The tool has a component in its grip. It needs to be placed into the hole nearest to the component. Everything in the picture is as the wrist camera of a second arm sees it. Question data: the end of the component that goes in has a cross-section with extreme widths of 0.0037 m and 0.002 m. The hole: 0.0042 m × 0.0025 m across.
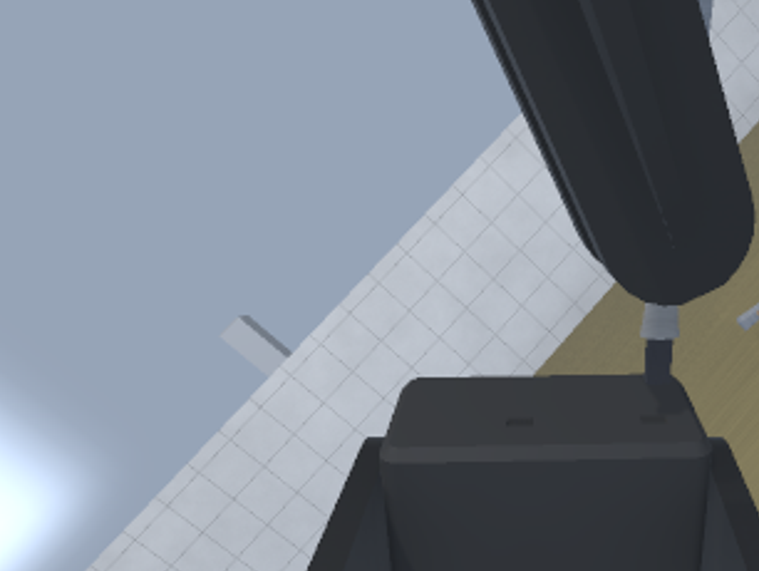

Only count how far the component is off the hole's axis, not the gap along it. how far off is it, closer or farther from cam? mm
closer, 2.1 mm

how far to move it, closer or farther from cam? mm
farther, 2.1 mm

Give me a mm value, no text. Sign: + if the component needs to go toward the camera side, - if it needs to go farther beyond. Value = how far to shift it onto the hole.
-2.1
